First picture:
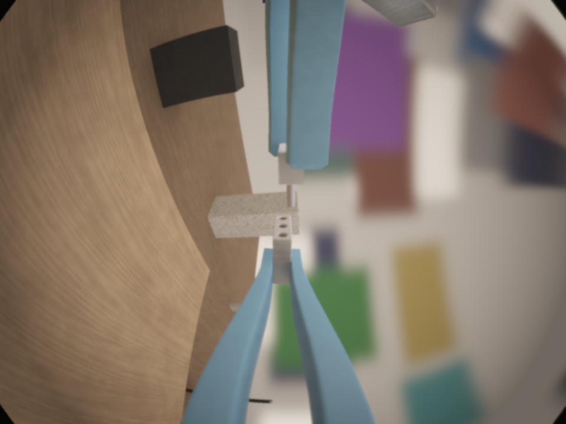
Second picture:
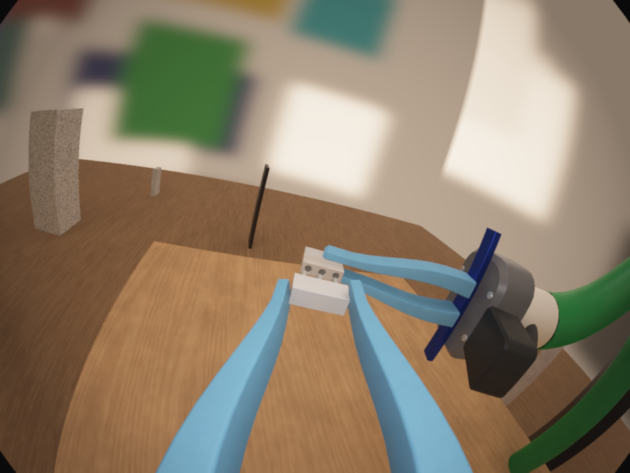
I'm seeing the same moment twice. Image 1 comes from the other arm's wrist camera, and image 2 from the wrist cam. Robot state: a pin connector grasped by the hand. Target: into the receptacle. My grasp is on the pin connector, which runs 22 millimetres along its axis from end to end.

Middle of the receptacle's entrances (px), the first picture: (282, 225)
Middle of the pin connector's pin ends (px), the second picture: (318, 276)
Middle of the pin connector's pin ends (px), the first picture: (290, 198)
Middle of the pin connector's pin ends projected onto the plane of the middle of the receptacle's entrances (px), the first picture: (289, 223)
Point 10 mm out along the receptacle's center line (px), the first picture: (283, 204)
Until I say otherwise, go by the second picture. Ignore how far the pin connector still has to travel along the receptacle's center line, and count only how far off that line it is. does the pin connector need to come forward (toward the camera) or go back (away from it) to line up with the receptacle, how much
back, 4 mm
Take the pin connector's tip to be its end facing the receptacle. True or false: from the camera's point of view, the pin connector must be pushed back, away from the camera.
True
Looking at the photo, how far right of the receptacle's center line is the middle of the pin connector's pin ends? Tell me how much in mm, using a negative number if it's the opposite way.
-2
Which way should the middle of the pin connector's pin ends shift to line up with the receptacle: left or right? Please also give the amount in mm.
Right, 2 mm
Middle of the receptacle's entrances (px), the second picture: (322, 272)
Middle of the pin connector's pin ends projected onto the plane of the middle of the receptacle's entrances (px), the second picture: (319, 266)
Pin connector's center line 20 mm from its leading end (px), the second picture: (319, 299)
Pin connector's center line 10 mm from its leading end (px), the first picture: (290, 175)
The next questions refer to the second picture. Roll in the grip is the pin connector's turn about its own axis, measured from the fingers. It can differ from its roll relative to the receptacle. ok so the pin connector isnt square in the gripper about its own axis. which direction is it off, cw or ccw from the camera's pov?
cw
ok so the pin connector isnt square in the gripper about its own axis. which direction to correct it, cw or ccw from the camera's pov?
ccw
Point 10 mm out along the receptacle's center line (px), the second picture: (322, 281)
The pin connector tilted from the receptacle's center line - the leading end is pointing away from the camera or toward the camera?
Toward
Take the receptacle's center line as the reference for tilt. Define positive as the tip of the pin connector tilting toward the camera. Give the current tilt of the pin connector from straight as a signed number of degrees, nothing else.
3
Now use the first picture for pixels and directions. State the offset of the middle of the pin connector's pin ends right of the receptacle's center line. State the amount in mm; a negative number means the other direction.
3
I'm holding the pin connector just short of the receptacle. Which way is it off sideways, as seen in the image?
Right.
